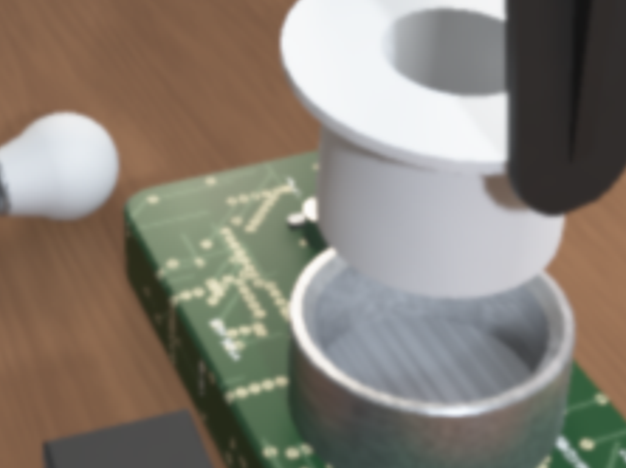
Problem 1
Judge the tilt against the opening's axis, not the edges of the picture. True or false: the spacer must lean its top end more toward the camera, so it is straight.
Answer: False

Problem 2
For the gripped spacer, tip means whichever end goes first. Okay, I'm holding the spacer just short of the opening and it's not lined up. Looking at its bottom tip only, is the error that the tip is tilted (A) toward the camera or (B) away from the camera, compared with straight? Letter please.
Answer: B

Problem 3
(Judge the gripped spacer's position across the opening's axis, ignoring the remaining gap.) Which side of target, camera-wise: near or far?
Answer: Near.

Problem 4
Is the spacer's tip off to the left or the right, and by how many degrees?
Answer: The left, 3°

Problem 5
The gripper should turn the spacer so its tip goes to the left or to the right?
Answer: So the tip goes to the right.

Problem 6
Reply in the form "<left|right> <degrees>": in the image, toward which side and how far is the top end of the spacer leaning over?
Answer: right 3
